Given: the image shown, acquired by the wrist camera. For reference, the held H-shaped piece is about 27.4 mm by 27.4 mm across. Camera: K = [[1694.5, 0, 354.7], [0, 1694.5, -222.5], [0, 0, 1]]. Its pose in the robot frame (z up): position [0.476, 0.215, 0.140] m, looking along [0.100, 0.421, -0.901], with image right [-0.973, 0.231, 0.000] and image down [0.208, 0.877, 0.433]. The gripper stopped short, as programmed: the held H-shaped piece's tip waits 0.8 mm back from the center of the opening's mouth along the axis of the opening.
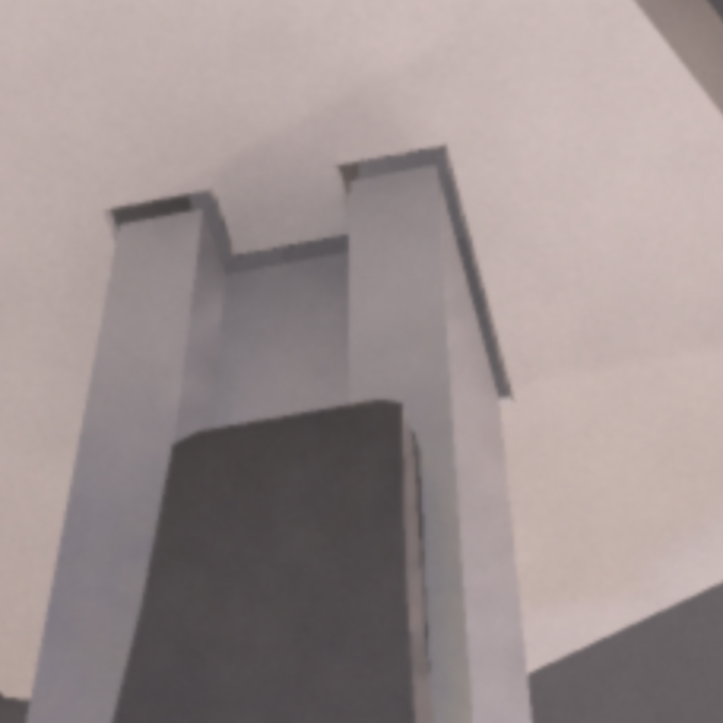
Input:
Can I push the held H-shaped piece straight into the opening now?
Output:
Yes. It's lined up and straight, so push it straight in.
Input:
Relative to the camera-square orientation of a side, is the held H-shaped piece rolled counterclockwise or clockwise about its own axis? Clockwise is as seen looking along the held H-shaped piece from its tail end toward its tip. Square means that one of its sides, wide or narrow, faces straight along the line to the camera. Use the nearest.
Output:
counterclockwise
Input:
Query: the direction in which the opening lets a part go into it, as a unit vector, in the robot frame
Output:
[0.00, 0.00, -1.00]
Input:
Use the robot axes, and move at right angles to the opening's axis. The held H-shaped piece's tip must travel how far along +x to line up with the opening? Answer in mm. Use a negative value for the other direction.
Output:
0
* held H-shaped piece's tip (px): (315, 316)
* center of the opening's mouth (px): (315, 309)
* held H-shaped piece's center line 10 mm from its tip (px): (312, 404)
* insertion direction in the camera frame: [0.00, -0.43, 0.90]
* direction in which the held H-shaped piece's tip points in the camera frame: [0.00, -0.43, 0.90]
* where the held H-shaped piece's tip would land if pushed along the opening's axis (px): (315, 309)
